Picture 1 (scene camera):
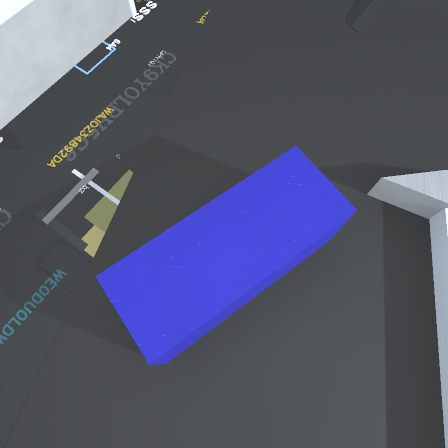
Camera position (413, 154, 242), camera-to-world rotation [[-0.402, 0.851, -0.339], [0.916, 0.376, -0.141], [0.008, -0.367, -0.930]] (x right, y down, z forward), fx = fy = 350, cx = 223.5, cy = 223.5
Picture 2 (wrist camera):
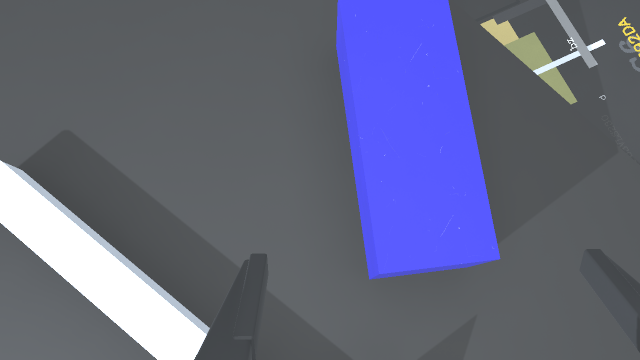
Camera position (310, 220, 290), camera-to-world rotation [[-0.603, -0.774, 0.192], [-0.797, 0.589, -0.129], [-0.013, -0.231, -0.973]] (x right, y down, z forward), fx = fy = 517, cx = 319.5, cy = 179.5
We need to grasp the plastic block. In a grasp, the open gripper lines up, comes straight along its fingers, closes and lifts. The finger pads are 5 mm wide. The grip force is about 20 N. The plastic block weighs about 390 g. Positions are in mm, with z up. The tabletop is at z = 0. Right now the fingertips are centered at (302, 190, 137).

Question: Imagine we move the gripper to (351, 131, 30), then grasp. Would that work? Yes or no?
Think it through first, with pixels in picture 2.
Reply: Open fingertips: (326, 135) and (500, 132)
Their height above the table: 30 mm
Way in: clear.
The fingers overlap it by 35 mm from their tips.
Width at the pads: 57 mm
Once gripped, the pads press on it about 5° from head-on.
Weight: about 390 g
Center of mass: (405, 135)
The pads can hold that.
Answer: Yes

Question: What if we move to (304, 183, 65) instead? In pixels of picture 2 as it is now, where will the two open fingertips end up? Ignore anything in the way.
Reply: (296, 262) and (508, 259)

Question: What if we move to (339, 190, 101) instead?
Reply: (220, 190) and (463, 186)
